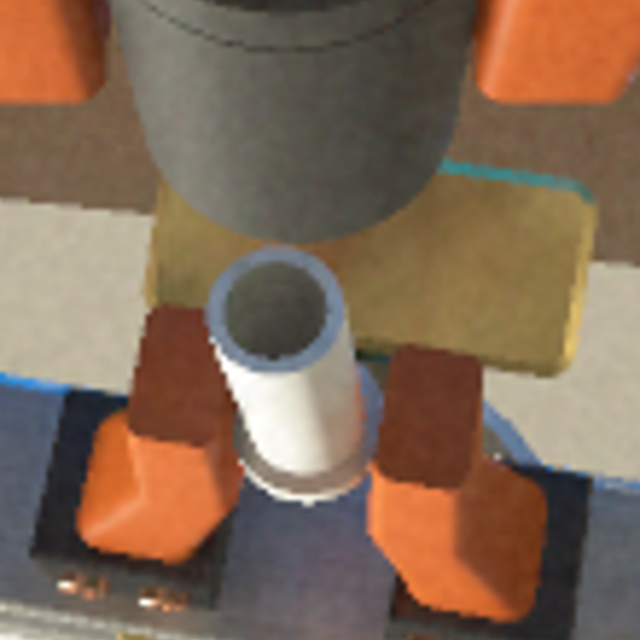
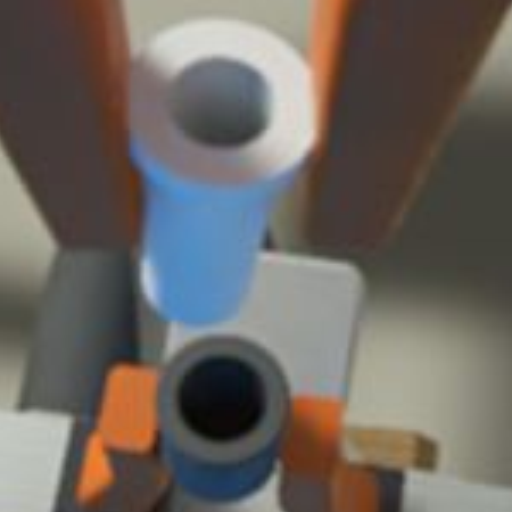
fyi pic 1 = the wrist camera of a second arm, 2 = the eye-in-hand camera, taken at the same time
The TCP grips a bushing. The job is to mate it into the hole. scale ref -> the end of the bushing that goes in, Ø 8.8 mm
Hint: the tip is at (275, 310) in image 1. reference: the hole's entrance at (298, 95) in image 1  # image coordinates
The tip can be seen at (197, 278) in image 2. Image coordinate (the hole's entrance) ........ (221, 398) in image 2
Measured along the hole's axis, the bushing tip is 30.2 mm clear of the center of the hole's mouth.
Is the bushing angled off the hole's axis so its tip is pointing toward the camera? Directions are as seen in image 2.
yes
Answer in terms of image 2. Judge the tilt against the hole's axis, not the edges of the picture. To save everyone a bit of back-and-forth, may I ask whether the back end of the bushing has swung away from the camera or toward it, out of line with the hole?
Away
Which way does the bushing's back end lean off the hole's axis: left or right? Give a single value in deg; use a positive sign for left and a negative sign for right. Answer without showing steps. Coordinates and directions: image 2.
-5
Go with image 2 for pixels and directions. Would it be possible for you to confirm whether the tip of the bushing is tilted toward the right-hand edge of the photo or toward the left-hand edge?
It is tilted toward the left-hand edge.
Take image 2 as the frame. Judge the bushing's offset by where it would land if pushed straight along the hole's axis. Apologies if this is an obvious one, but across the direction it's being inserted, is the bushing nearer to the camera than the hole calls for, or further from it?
further
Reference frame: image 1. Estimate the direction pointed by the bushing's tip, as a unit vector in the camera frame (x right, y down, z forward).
[-0.10, -0.37, -0.92]
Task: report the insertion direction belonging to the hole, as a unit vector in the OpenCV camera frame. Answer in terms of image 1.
[-0.02, -0.30, -0.95]
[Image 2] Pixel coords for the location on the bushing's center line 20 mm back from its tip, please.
(216, 142)
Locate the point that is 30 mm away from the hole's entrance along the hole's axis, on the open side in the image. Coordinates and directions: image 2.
(219, 299)
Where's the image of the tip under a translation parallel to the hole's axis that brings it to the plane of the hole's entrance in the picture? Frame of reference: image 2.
(205, 383)
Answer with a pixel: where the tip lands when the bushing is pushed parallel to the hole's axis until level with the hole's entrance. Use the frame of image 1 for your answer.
(255, 123)
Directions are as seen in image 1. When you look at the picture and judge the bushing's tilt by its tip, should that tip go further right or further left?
The tip should go further right.
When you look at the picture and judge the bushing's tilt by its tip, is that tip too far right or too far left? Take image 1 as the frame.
The tip is too far left.
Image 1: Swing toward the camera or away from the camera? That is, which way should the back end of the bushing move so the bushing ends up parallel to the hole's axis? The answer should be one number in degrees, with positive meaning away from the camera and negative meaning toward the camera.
5
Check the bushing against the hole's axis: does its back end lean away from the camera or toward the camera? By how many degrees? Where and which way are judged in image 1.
toward, 5°
